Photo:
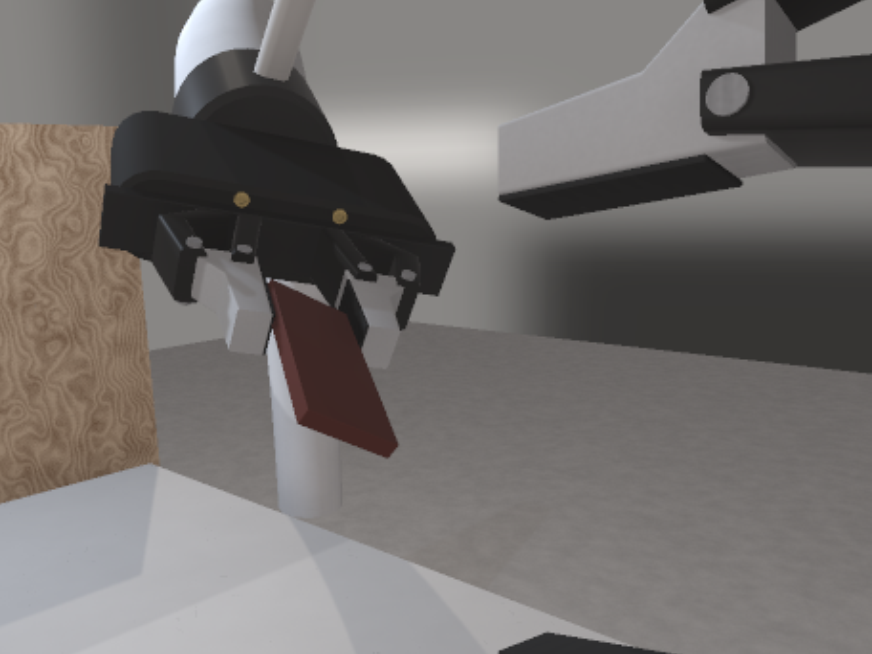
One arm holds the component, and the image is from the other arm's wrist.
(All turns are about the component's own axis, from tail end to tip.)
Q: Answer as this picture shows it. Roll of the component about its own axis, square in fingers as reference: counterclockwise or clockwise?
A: clockwise
